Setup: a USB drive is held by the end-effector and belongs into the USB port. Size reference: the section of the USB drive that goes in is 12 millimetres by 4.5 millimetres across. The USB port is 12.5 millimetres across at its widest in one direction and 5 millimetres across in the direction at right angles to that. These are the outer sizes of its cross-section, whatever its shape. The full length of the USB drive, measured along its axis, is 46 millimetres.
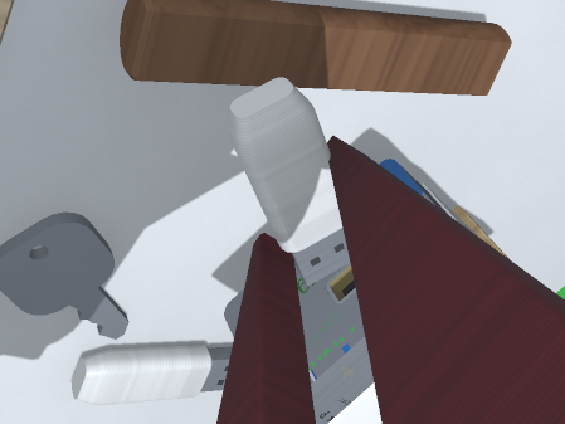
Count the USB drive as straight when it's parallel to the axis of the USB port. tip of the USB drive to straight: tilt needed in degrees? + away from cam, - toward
-4.9°
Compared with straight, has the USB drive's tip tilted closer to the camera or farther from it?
Farther from the camera.
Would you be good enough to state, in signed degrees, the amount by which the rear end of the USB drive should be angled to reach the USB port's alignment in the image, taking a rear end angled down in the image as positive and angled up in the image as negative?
+20.1°
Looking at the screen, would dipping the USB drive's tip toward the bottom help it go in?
No
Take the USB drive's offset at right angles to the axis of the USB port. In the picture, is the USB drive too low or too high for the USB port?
It's too low in the picture.
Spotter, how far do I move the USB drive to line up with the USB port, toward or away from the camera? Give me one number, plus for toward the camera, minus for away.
-4 mm
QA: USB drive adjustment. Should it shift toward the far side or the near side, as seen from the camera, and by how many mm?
Far side, 4 mm
